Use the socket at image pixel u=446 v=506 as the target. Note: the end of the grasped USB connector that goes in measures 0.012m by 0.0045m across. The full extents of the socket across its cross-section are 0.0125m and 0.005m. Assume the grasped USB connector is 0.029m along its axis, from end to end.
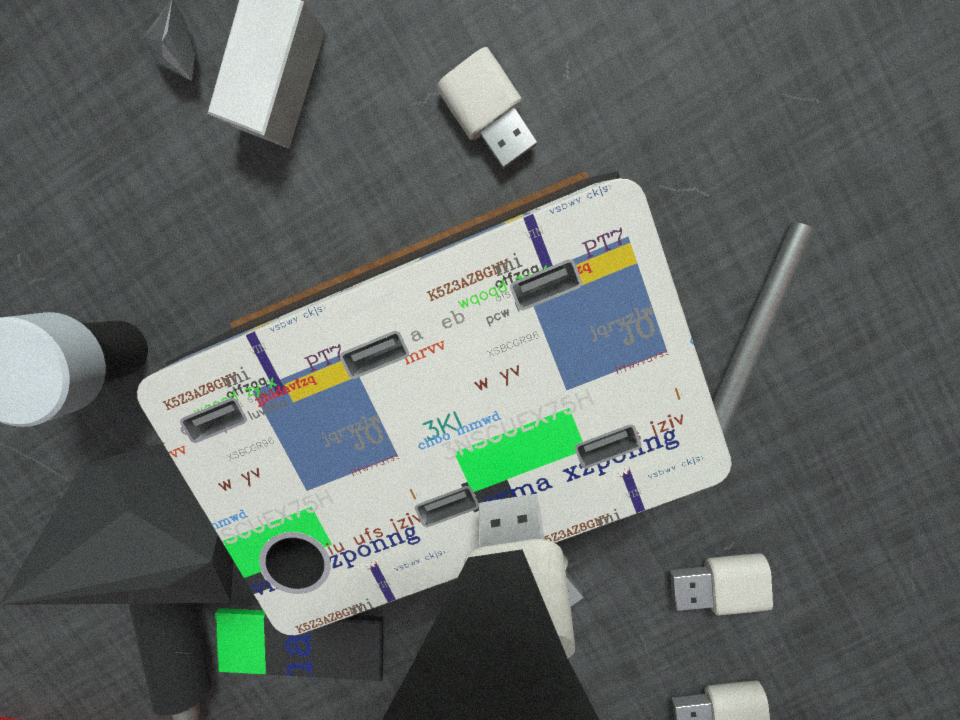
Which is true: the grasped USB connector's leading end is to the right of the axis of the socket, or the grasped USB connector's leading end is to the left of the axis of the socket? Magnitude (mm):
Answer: 13.4 mm right
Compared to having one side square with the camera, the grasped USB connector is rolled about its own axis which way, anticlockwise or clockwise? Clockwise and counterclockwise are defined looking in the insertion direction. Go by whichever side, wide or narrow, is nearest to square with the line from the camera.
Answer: anticlockwise
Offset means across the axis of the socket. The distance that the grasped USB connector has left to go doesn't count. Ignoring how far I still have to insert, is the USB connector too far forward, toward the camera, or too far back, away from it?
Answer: It's too far forward.
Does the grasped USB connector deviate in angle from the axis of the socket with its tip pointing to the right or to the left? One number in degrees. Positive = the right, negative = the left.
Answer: 0
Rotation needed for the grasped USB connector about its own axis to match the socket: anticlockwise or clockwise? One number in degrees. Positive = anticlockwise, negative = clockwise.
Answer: 8
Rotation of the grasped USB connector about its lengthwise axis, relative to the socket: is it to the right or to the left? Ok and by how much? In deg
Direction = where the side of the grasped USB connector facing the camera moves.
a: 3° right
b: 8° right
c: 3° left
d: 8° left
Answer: b
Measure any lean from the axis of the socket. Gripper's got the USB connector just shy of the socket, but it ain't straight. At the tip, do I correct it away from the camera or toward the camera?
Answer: Away
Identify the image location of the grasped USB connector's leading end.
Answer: (509, 504)
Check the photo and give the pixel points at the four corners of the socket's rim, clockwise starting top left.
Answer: (416, 507), (468, 487), (477, 506), (425, 525)
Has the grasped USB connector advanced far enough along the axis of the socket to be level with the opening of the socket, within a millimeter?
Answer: no
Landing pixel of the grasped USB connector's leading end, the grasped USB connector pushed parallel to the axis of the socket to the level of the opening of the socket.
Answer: (507, 483)
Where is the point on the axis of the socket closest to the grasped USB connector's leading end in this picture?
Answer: (444, 529)
